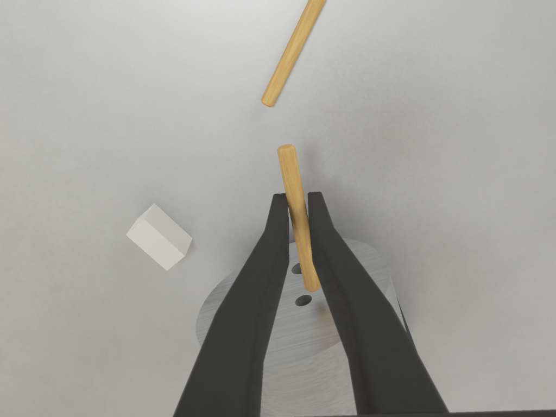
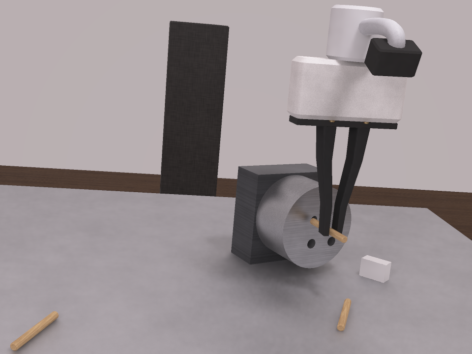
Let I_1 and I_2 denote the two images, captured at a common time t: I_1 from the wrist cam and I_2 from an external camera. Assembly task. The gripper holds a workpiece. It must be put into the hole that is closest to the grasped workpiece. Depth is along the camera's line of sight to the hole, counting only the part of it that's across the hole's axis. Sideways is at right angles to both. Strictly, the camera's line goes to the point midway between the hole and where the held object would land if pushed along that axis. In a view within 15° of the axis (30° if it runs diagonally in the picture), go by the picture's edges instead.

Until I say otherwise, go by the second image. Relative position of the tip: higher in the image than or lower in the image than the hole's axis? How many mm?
2.3 mm lower
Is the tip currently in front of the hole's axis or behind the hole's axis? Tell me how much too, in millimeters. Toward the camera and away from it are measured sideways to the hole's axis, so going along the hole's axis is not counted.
5.1 mm in front
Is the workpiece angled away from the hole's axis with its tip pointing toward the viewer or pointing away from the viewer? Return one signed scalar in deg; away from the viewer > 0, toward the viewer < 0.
8
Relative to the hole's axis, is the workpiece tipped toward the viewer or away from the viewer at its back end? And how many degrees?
8° toward
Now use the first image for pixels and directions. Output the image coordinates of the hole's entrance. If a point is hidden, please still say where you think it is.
(303, 300)
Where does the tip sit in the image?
(312, 288)
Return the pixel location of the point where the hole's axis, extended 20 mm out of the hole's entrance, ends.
(288, 261)
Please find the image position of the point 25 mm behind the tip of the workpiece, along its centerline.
(302, 235)
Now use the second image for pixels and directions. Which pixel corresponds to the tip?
(312, 221)
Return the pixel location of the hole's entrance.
(314, 219)
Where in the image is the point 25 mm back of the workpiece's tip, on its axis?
(324, 228)
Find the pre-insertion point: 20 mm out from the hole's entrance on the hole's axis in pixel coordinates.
(326, 225)
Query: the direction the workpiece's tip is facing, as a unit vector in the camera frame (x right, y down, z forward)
[-0.38, -0.23, 0.89]
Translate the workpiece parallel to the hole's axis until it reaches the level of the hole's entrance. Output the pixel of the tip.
(309, 219)
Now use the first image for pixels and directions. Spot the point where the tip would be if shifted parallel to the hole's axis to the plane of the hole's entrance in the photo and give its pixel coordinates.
(316, 297)
